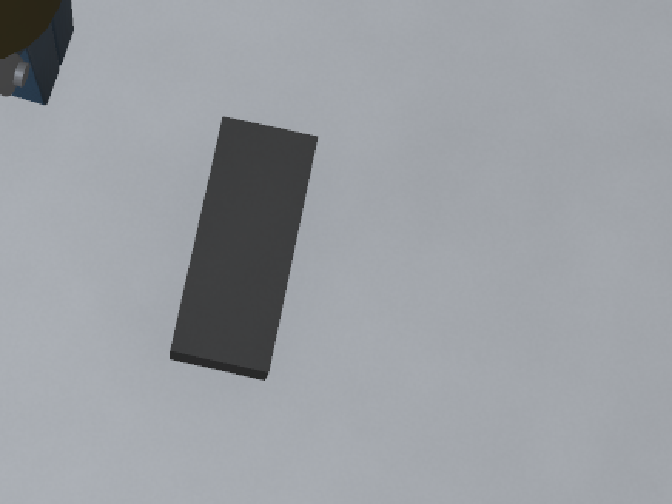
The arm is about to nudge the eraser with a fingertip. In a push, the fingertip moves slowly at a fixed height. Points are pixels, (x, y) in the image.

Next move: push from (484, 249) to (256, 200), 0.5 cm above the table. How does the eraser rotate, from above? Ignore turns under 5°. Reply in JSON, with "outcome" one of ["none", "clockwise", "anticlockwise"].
{"outcome": "anticlockwise"}
